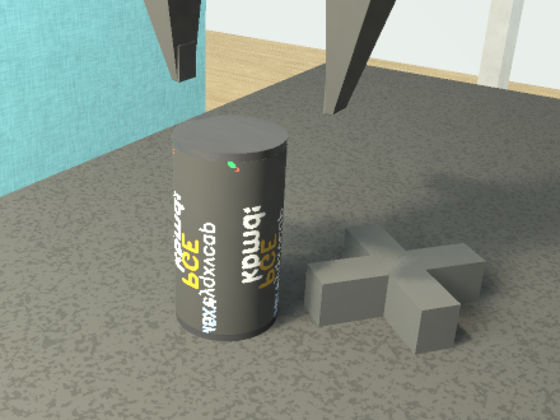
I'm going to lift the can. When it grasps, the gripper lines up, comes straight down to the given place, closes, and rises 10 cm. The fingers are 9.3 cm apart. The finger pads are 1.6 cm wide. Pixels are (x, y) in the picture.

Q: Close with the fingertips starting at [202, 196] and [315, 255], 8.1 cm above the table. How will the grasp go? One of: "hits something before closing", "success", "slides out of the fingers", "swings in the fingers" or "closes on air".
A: hits something before closing
